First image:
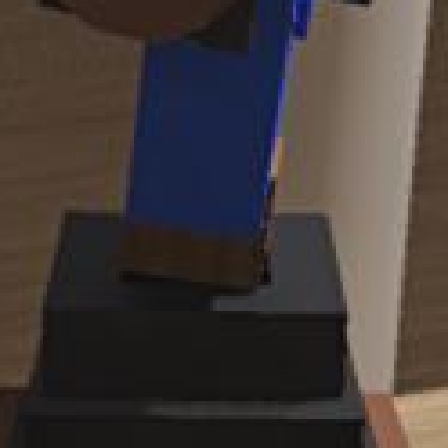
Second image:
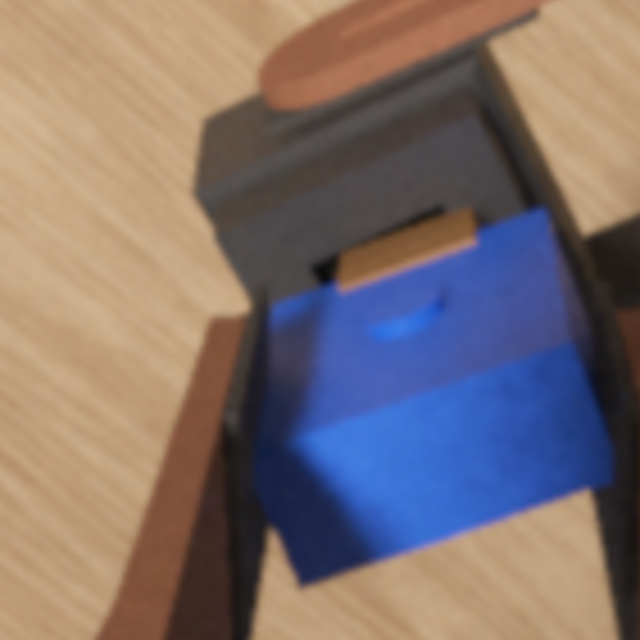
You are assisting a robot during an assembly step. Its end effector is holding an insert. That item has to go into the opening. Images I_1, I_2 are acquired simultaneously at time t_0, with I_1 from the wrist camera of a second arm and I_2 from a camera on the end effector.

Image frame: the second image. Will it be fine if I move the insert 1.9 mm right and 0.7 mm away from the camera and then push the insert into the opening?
Not yet. That move goes the wrong way. Tilt the insert's back end 6° away from the camera, pivoting on its tip. Turn it 5° counterclockwise, as seen from its back end. Move the insert 1.9 mm left and 0.7 mm away from the camera. Then guide it straight in.

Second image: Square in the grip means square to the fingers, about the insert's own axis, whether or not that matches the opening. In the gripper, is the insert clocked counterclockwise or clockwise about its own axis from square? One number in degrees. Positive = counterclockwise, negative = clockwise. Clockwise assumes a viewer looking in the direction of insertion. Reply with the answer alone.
+20
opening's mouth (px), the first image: (195, 257)
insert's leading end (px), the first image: (195, 257)
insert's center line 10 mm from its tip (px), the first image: (212, 134)
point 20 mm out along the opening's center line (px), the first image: (199, 4)
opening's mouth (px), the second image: (407, 295)
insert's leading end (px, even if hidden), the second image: (431, 289)
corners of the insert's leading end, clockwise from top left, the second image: (346, 252), (469, 208), (514, 325), (393, 368)
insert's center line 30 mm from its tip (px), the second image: (432, 432)
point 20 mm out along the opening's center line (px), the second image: (418, 412)
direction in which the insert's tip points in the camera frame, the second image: [-0.01, -0.31, 0.95]
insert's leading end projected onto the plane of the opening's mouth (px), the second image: (430, 285)
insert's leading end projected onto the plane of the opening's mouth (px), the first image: (195, 266)
